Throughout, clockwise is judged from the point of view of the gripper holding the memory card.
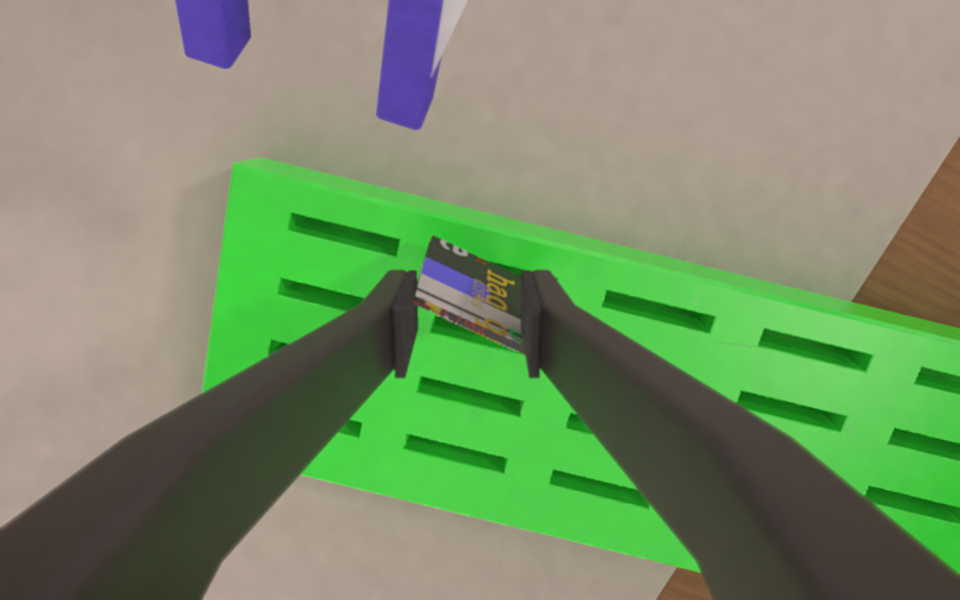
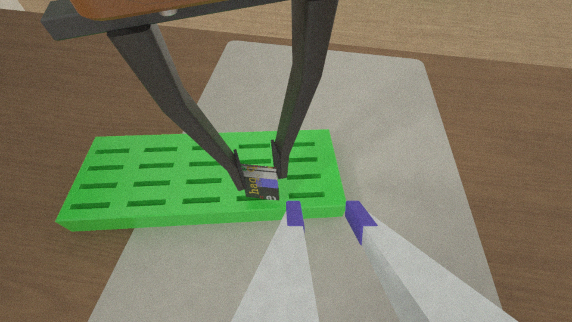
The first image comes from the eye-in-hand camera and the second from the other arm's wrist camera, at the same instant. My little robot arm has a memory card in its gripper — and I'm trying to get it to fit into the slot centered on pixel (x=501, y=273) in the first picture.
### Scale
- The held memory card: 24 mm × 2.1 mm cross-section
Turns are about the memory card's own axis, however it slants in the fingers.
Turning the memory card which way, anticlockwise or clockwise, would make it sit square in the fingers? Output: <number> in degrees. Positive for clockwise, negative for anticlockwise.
-27
